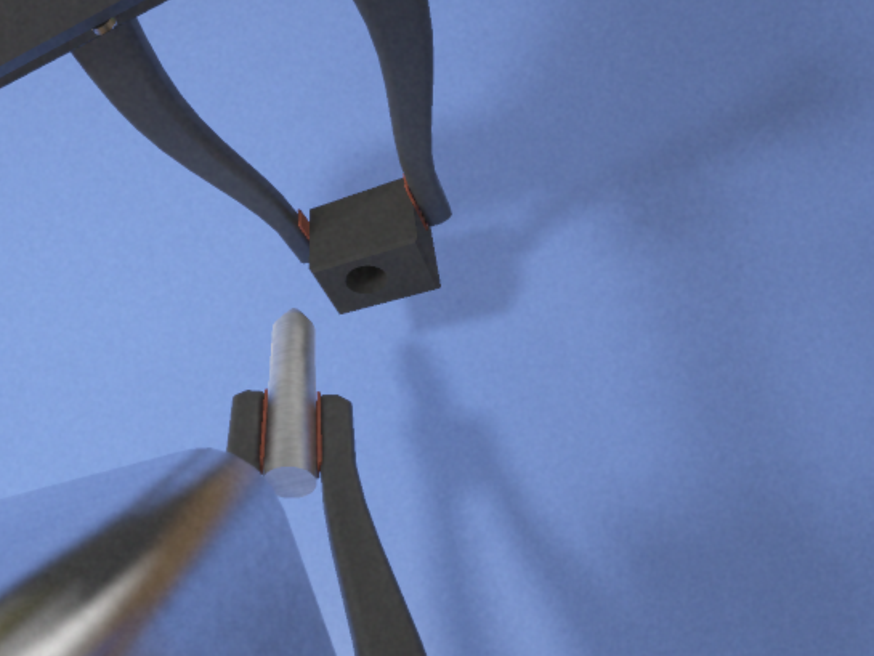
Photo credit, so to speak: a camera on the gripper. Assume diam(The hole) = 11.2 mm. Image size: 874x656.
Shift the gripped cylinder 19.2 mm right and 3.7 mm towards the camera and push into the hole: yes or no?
No. Tilt the gripped cylinder's rear end 10° away from the camera, pivoting on its tip. Then make that move, and guide it straight in.
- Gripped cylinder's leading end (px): x=294, y=313
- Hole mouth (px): x=366, y=280
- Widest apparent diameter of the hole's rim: 43 px
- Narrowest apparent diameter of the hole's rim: 28 px
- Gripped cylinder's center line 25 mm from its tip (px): x=292, y=384
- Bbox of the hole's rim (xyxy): [345, 265, 387, 293]
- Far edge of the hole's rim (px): x=365, y=293
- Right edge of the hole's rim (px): x=387, y=279
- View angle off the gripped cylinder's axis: 42°

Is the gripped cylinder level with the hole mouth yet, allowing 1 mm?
No
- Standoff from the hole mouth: 8.0 mm
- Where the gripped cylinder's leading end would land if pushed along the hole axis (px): x=294, y=290
